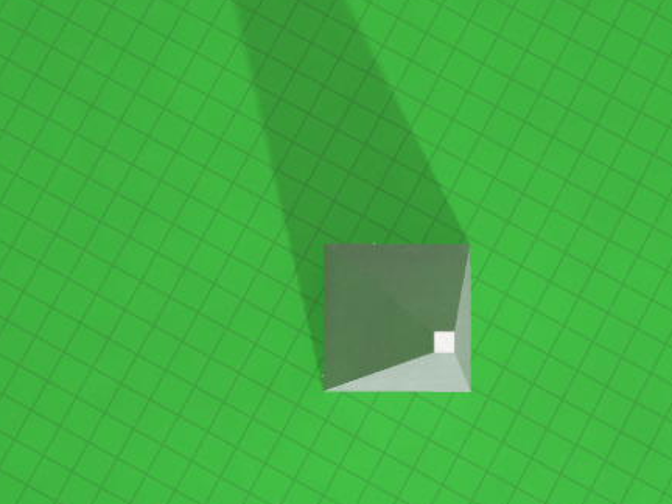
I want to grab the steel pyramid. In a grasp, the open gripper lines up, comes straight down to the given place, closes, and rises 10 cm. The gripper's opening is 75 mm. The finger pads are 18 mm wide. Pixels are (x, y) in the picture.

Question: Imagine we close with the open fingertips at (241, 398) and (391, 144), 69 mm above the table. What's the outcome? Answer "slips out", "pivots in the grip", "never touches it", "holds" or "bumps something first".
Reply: never touches it
